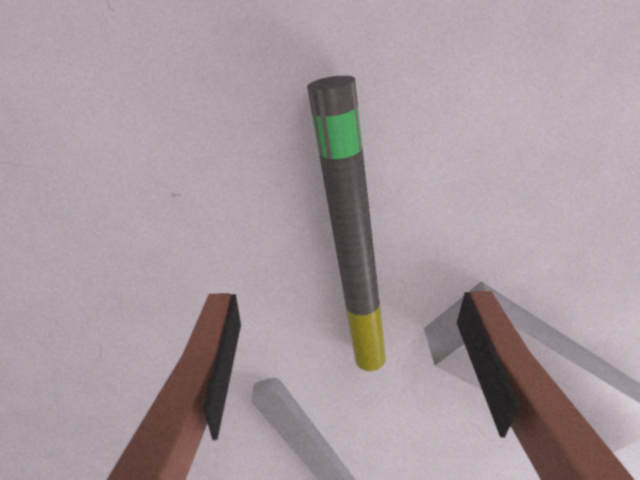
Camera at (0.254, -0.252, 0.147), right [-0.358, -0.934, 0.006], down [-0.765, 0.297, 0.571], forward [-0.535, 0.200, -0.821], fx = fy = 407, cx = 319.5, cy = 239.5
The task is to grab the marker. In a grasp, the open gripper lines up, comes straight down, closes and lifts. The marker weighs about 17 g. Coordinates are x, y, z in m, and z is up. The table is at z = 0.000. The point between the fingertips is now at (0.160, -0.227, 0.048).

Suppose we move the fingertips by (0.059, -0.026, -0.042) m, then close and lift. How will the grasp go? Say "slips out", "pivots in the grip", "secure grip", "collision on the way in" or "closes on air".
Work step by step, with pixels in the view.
Open fingertips: (245, 77) and (469, 76)
Their height above the table: 0.006 m
Way in: clear.
The fingers overlap it by 0.010 m from their tips.
Width at the pads: 0.016 m
Once gripped, the pads press on it head-on.
Weight: about 17 g
Center of mass: (355, 252), 0.068 m horizontally from the middle of where it's gripped
The pads can hold that.
Answer: secure grip

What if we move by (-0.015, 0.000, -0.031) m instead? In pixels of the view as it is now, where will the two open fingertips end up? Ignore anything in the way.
(267, 281) and (444, 279)

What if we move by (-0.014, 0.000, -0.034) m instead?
(267, 274) and (442, 273)
